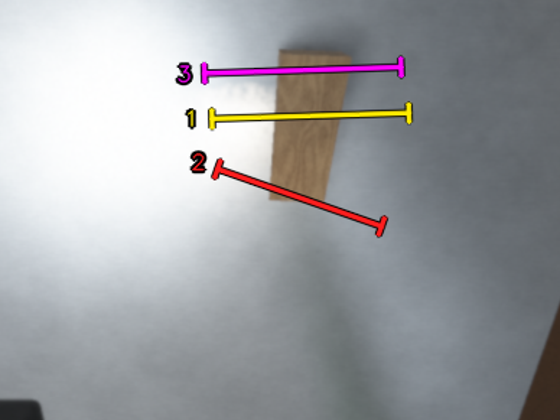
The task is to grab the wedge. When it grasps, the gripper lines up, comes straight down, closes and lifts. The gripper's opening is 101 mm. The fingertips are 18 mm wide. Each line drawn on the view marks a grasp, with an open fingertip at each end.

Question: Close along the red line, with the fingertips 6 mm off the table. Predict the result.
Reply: It slips out of the fingers as they lift.
